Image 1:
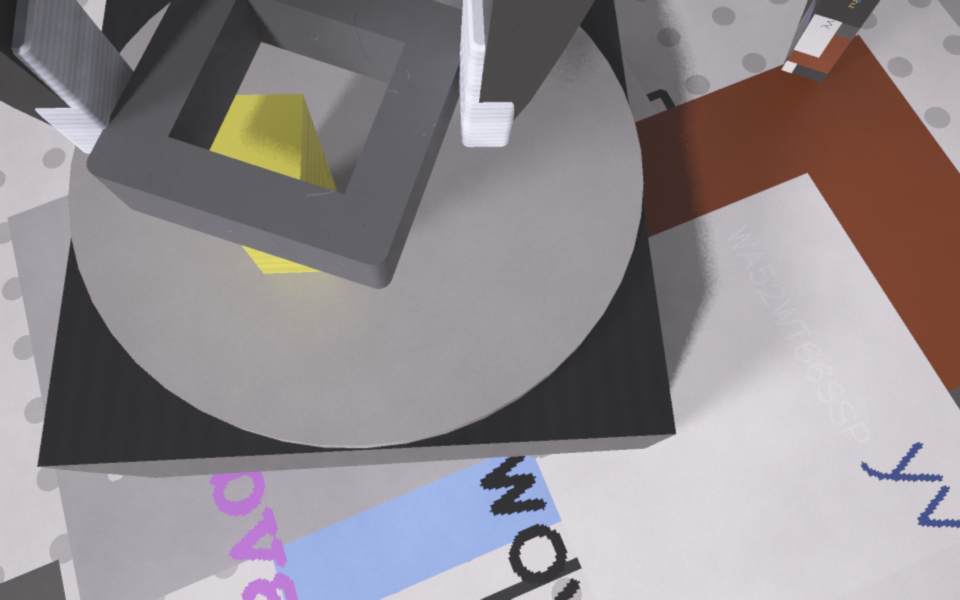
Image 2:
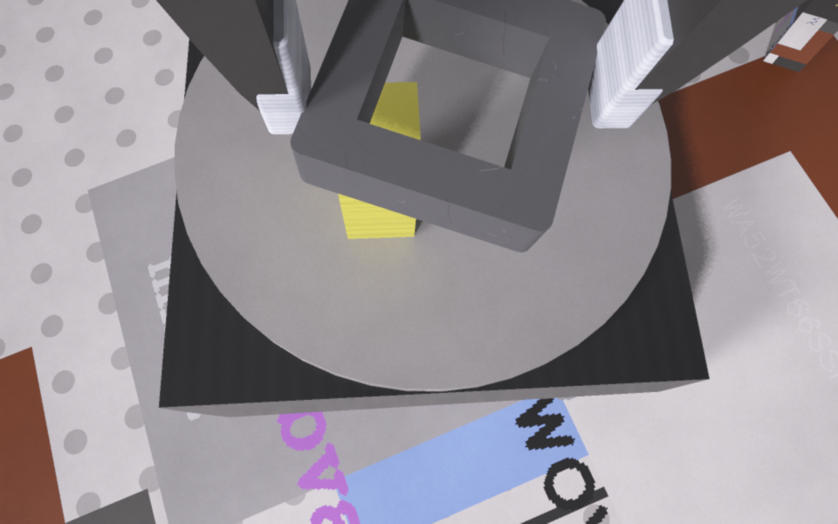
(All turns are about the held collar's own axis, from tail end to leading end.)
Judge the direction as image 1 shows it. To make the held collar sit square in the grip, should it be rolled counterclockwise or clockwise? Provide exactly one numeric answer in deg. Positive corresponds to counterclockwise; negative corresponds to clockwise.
20
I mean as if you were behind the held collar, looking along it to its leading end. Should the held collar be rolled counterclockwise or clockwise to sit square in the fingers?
counterclockwise
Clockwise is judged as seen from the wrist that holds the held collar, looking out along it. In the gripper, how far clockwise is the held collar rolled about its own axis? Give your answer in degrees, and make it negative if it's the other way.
20
